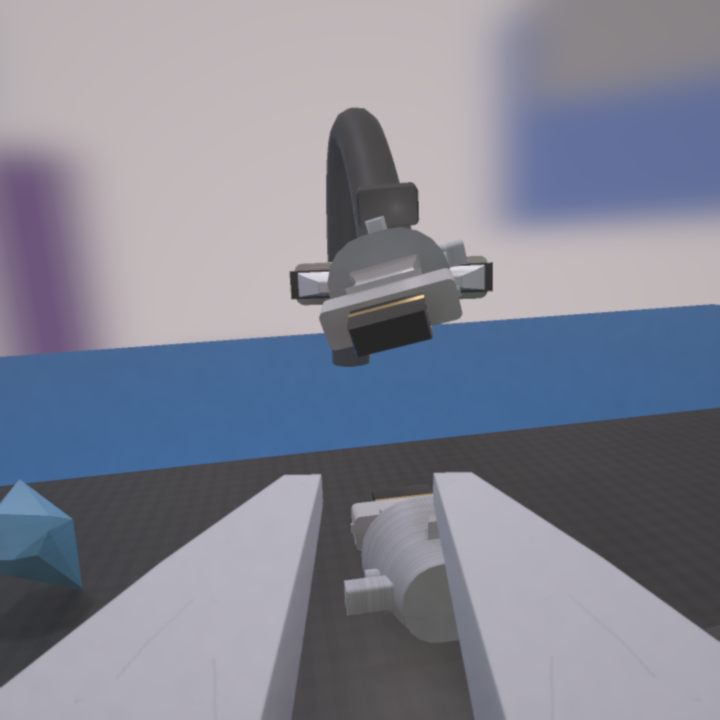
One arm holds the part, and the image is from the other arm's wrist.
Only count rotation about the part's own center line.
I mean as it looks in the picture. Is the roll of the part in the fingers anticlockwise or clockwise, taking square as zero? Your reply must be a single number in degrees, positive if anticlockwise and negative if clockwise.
13
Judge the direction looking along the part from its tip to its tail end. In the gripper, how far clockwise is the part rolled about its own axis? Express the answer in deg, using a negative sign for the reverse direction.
-13
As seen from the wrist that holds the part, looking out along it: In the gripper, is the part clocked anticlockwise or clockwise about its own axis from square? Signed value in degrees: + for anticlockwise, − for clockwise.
-13
